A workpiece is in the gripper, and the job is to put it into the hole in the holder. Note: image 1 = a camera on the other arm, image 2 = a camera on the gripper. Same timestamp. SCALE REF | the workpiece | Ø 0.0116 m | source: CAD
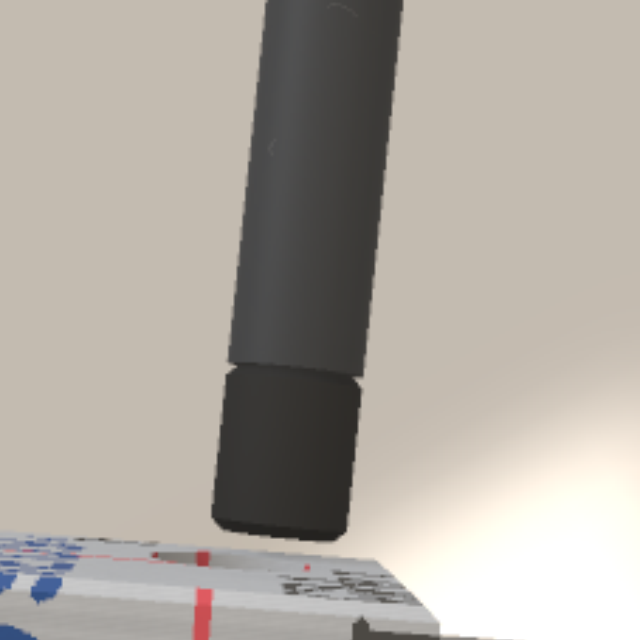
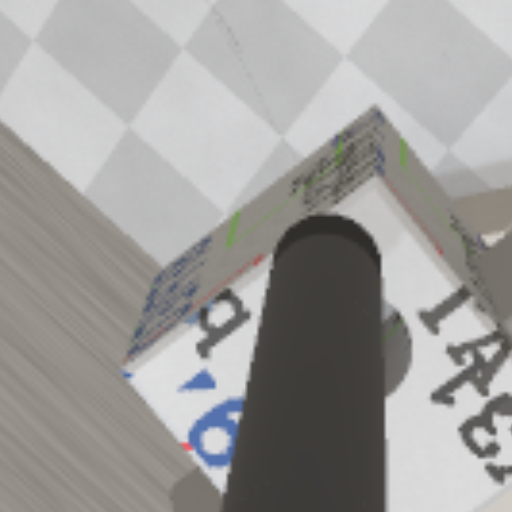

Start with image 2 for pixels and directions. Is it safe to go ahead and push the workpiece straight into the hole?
No. Tilt the workpiece's tail end 3 degrees down in the image, pivoting on its leading end. Move the workpiece 3 mm right and 10 mm down in the image. Then guide it straight in.
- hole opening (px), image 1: [231, 561]
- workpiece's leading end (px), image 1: [277, 535]
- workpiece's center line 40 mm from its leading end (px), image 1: [327, 64]
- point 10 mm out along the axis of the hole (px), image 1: [241, 435]
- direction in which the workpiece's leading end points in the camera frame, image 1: [-0.11, 0.99, -0.01]
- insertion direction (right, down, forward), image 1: [-0.08, 1.00, 0.03]
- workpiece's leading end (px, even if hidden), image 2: [327, 265]
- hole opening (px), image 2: [350, 349]
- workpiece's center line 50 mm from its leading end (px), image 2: [317, 372]
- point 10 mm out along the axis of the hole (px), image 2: [349, 374]
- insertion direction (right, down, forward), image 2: [0.04, -0.23, 0.97]
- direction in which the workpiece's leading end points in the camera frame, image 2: [0.03, -0.19, 0.98]
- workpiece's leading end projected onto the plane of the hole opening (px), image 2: [327, 262]
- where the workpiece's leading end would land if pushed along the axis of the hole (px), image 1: [276, 555]
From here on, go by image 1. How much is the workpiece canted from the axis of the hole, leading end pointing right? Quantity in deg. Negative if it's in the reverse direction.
-2
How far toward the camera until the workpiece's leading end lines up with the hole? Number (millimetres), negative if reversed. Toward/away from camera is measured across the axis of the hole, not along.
9
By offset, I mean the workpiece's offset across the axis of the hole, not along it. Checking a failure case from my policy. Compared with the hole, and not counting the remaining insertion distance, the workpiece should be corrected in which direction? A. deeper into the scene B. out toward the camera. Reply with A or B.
B
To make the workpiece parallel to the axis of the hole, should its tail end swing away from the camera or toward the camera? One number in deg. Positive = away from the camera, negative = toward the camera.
-2
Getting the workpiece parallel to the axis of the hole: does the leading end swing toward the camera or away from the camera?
away
